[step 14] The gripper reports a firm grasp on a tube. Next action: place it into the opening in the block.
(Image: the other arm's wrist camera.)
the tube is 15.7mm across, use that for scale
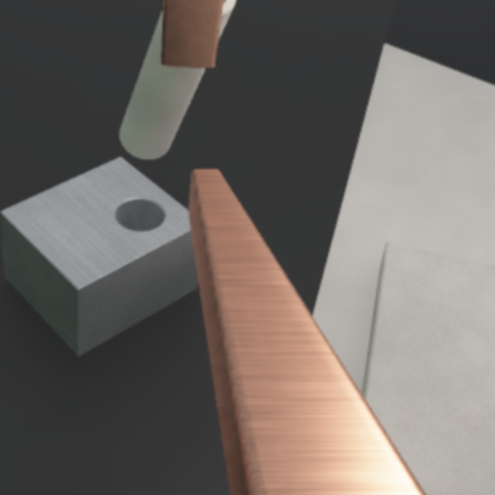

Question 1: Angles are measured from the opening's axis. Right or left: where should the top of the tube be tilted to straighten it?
left

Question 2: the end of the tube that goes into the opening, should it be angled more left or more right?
right

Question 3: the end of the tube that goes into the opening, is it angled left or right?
left

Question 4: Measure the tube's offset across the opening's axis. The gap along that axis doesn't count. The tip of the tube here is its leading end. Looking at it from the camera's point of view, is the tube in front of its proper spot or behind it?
front

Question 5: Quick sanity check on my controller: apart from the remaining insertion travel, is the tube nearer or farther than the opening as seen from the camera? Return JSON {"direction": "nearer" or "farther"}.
{"direction": "nearer"}

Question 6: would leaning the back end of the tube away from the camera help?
yes
